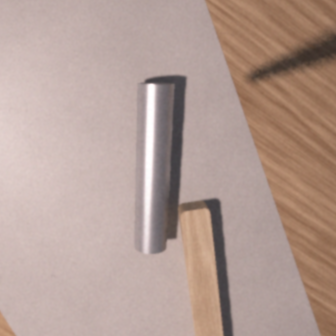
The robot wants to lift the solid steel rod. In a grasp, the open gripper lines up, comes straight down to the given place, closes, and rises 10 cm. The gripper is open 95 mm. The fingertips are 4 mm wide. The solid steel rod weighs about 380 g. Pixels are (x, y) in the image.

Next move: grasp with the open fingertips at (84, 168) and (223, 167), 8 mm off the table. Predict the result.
It's held firmly, and lifts cleanly.
